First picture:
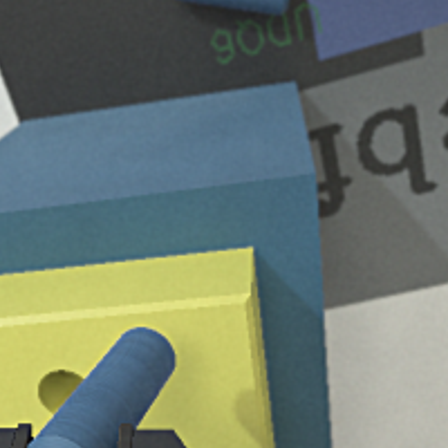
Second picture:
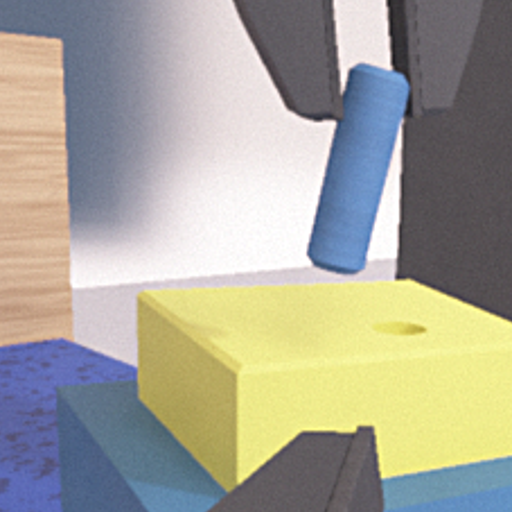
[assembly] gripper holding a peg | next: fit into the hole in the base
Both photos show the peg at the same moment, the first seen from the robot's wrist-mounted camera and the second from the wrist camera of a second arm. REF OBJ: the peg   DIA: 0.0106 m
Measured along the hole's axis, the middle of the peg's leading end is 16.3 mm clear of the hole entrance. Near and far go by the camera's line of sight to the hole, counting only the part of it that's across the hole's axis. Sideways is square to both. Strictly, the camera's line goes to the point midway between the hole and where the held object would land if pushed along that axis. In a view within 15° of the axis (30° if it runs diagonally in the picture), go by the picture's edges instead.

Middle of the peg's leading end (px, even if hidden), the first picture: (148,351)
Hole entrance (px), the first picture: (65,394)
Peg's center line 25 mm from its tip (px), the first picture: (89,431)
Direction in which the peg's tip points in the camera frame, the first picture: [0.31, -0.47, 0.83]
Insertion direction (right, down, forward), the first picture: [0.11, -0.50, 0.86]
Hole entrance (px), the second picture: (399,328)
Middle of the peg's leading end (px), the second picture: (333,269)
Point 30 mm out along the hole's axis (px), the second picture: (406,183)
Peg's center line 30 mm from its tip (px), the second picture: (373,102)
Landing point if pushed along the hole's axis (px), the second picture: (330,357)
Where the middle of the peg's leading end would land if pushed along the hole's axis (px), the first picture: (160,310)
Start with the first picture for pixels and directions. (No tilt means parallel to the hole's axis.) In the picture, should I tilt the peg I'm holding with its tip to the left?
Yes
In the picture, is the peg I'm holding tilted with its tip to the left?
No
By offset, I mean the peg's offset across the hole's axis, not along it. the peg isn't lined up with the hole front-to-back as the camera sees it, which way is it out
forward, toward the camera
